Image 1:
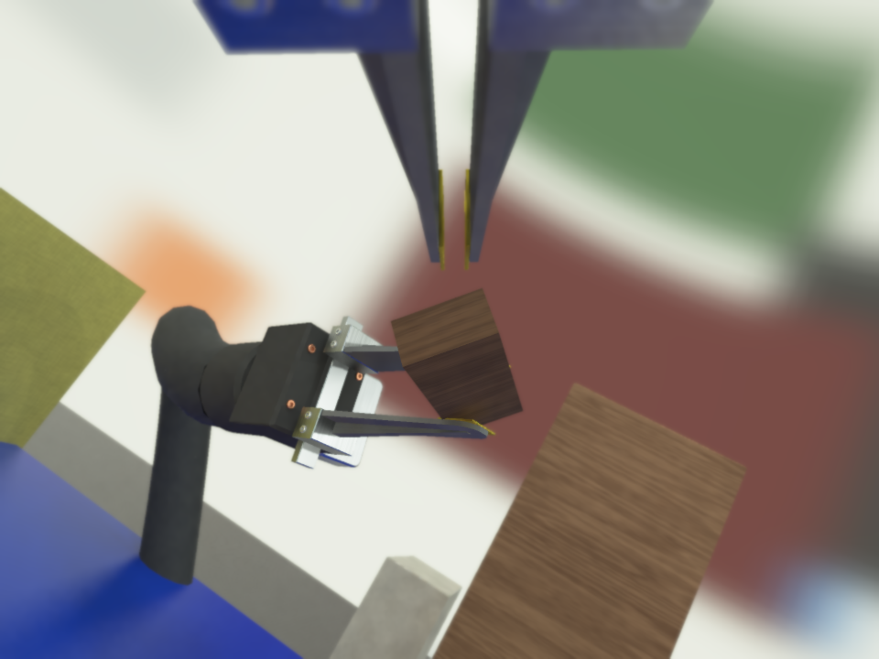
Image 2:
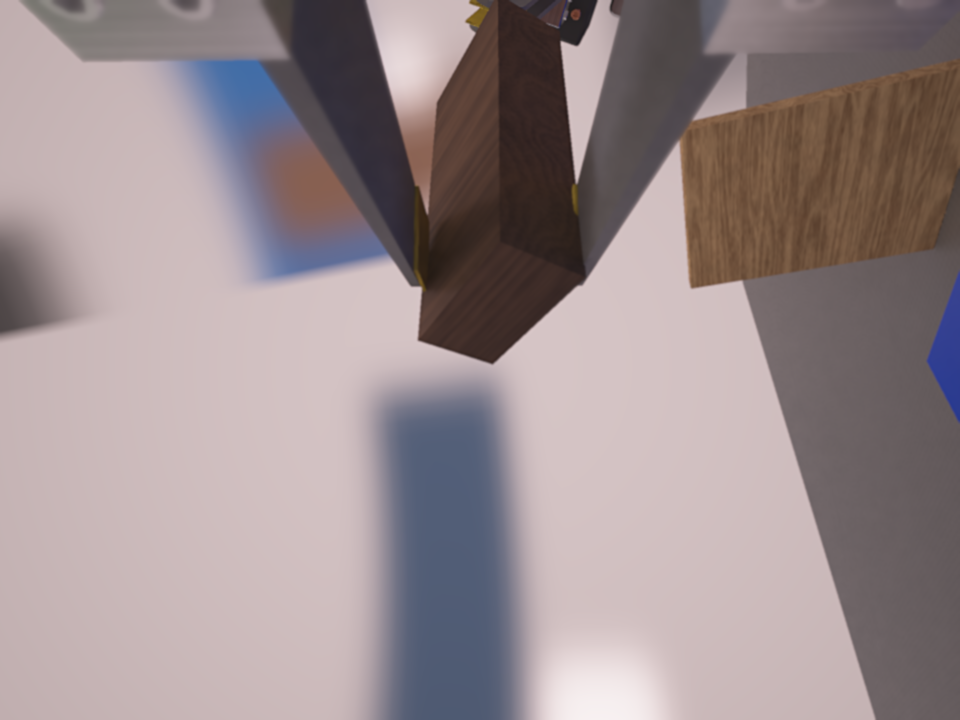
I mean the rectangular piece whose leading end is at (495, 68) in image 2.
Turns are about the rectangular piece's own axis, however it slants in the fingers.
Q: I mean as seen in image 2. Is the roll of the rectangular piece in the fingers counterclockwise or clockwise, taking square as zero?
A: Clockwise
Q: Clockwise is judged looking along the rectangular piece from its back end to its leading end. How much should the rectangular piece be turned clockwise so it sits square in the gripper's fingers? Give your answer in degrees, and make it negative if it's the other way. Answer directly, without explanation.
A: -31
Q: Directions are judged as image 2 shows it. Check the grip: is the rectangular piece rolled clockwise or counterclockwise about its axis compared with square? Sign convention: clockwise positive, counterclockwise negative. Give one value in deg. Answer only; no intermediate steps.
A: 31
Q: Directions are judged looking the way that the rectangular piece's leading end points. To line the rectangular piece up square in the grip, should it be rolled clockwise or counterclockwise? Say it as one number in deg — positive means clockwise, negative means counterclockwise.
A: -31
